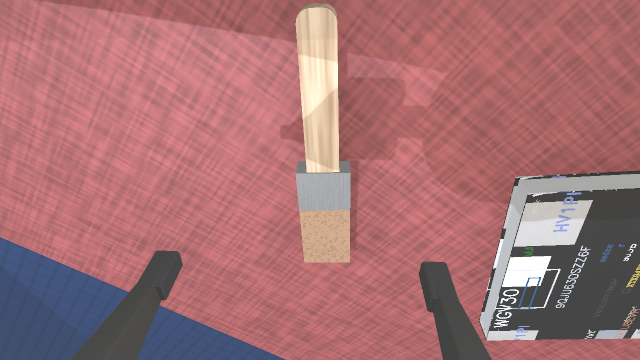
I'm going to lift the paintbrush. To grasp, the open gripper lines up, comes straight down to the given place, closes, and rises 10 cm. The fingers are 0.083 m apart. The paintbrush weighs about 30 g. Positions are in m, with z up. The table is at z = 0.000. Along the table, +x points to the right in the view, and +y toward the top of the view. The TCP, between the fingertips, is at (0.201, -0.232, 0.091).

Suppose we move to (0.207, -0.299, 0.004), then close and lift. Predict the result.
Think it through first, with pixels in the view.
Open fingertips: (260, 232) and (387, 237)
Their height above the table: 0.004 m
Way in: clear.
The fingers overlap it by 0.008 m from their tips.
Width at the pads: 0.029 m
Once gripped, the pads press on it head-on.
Weight: about 30 g
Center of mass: (323, 169), 0.053 m horizontally from the middle of where it's gripped
The pads can hold that.
Answer: It's held firmly, and lifts cleanly.

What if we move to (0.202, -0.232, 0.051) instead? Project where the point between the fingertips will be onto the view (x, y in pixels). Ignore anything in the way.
(309, 194)

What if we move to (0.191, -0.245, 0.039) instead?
(290, 201)
